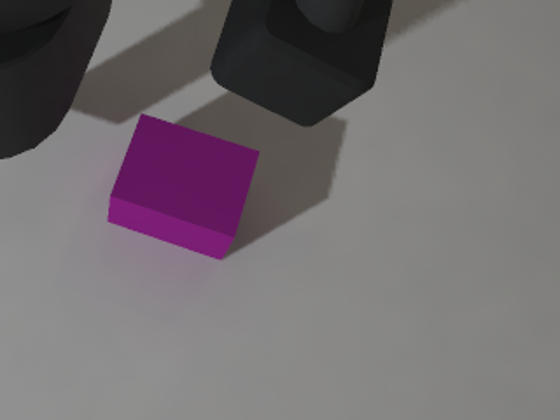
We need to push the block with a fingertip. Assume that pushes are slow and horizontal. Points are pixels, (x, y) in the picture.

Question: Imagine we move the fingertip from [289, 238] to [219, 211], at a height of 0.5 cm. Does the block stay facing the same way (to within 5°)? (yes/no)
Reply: yes
